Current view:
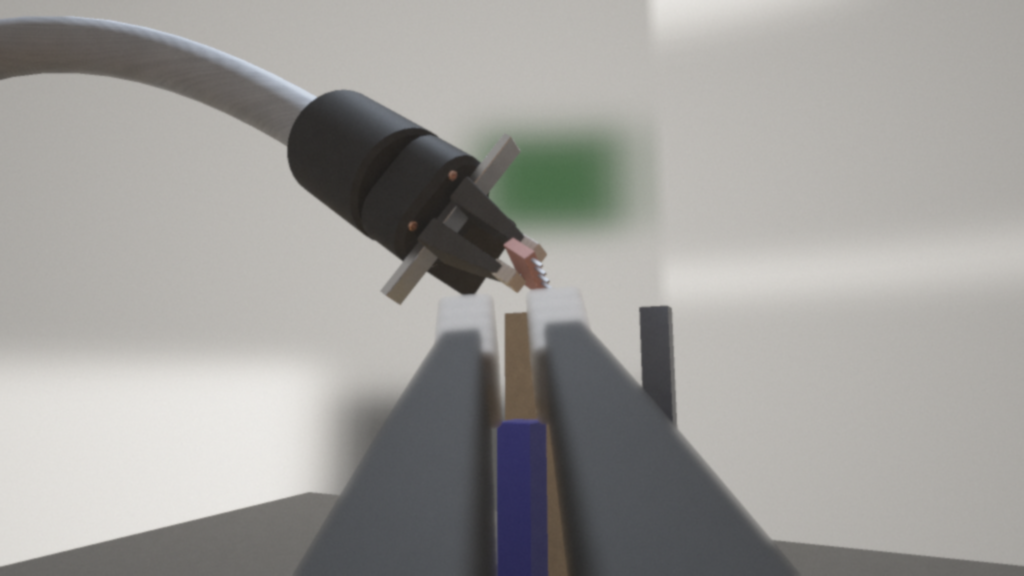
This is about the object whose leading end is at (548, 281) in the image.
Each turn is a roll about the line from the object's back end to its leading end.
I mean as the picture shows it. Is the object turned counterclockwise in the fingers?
no

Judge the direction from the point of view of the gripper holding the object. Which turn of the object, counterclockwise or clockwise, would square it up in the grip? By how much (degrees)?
clockwise, 18°

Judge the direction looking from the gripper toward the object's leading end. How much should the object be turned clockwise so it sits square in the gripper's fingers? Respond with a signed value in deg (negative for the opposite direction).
18

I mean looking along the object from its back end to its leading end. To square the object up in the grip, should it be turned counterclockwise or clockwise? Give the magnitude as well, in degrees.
clockwise, 18°
